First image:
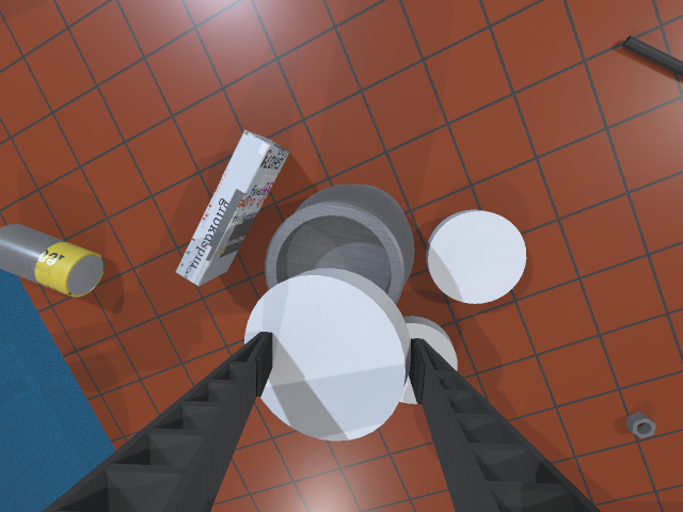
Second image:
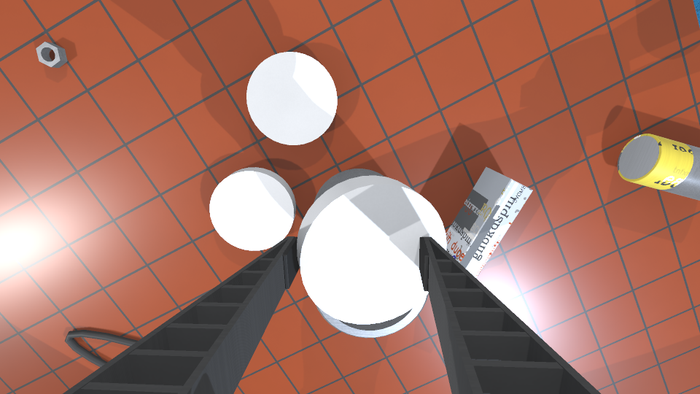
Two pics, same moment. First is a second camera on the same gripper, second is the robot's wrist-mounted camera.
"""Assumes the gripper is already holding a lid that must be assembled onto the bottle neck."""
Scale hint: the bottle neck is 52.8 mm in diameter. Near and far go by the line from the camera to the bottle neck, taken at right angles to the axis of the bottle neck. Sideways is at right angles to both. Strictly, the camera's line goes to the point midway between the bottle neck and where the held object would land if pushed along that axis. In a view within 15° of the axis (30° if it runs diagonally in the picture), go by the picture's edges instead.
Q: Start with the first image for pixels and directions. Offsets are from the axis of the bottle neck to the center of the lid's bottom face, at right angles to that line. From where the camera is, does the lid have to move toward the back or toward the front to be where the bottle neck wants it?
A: front
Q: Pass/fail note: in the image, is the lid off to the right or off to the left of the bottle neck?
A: Off to the right
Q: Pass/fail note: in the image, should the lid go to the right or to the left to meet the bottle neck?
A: To the left
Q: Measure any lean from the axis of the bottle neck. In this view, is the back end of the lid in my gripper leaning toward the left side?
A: Yes
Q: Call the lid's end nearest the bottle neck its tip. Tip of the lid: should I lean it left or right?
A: Left.
